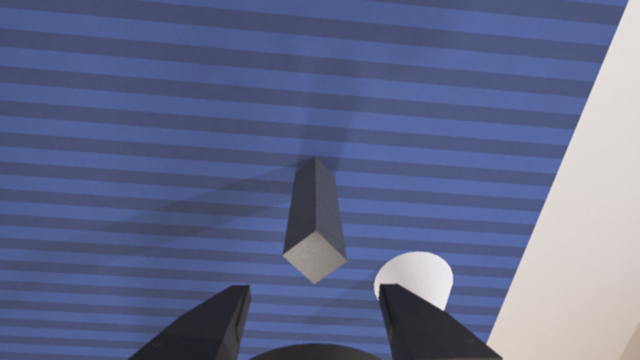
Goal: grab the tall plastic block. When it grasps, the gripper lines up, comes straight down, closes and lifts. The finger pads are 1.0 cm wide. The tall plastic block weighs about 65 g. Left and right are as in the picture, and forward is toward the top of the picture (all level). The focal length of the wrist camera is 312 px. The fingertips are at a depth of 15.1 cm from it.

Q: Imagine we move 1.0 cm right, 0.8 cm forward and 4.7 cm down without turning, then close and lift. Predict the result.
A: It's held firmly, and lifts cleanly.

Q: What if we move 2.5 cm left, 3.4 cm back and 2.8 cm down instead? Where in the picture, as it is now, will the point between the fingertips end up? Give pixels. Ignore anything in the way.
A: [274, 301]

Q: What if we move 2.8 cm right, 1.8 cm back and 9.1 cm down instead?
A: [350, 224]

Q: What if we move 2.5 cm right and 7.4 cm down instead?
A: [350, 214]

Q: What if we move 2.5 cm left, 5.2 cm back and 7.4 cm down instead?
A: [282, 274]
